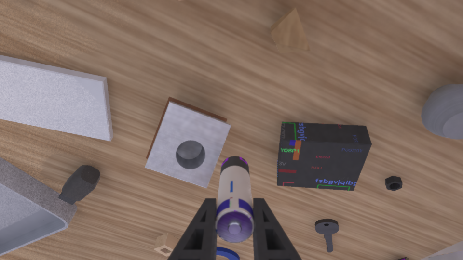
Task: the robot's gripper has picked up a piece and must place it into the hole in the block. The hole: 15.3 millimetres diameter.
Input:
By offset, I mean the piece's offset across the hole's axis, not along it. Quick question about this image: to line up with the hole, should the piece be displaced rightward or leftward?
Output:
It should be displaced leftward.

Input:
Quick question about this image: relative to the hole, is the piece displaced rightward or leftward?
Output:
It's displaced rightward.

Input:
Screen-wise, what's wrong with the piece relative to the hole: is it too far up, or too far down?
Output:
It's too far down on the screen.

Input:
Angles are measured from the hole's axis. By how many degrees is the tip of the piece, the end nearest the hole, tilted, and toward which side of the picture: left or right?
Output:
10.0° to the right

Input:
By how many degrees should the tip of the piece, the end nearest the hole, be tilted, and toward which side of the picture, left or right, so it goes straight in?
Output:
10.0° to the left

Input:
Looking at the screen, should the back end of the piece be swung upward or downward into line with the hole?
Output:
upward

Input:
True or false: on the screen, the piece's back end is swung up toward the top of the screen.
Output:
False
